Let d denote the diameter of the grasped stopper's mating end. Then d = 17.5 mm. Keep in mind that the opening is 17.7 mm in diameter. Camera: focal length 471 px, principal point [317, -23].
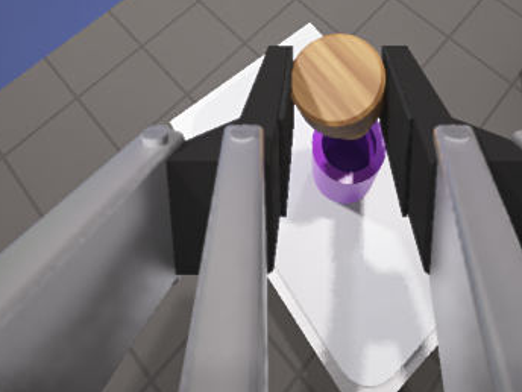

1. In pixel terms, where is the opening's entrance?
[349, 143]
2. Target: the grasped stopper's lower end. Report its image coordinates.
[350, 116]
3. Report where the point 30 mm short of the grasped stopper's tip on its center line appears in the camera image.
[337, 79]
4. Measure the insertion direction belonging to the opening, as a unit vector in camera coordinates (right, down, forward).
[0.00, 0.56, 0.83]
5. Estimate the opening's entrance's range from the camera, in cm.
16.1 cm
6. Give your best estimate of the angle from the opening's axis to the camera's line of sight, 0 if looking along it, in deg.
15°
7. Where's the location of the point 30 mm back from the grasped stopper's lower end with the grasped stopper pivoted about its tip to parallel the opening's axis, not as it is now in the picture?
[357, 79]
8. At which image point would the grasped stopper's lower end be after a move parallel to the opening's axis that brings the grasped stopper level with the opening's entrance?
[348, 128]
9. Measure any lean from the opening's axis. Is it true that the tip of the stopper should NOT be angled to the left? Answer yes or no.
no
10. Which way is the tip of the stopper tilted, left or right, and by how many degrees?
Right, 10 degrees
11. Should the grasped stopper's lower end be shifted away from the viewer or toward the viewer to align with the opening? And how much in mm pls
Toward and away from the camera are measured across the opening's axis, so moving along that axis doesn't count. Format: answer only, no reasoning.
toward, 4 mm
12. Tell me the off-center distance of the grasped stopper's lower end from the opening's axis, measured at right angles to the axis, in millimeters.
5 mm
